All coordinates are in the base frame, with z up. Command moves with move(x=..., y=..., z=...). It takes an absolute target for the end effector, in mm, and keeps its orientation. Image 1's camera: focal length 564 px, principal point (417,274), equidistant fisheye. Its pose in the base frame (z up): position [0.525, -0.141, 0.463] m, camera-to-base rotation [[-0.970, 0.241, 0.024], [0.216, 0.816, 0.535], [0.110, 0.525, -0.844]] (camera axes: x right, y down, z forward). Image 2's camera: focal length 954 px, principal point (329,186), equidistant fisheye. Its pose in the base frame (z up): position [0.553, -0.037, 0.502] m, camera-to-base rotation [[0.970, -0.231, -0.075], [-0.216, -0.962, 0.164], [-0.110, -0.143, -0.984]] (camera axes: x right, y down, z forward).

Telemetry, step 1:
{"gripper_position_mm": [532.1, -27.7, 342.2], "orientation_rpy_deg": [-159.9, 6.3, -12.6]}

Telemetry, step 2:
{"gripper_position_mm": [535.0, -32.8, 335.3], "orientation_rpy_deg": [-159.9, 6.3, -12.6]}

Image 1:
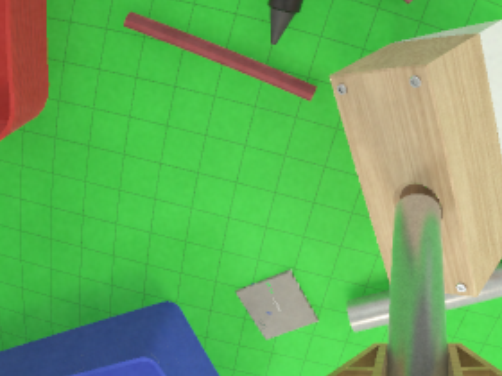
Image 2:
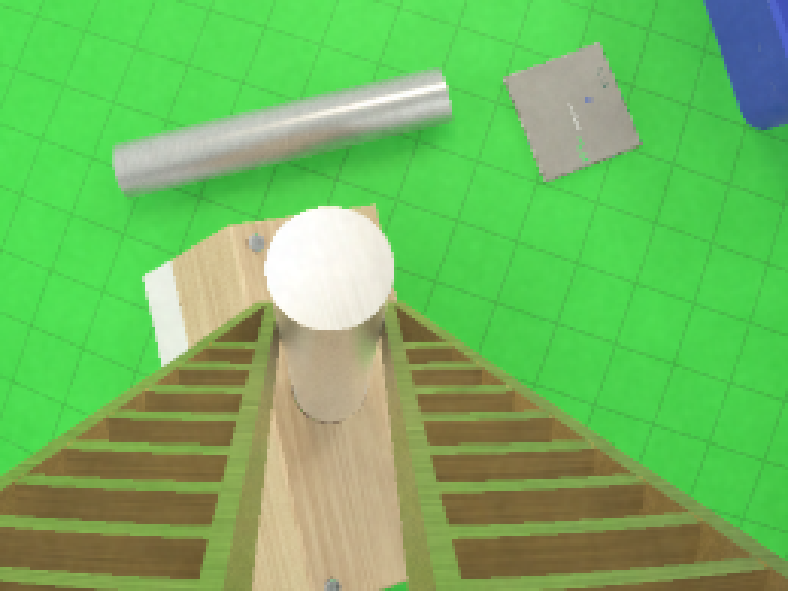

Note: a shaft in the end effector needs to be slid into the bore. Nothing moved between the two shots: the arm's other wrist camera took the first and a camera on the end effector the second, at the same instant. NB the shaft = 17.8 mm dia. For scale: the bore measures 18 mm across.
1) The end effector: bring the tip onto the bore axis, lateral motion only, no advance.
move(x=537.8, y=-31.9, z=333.4)
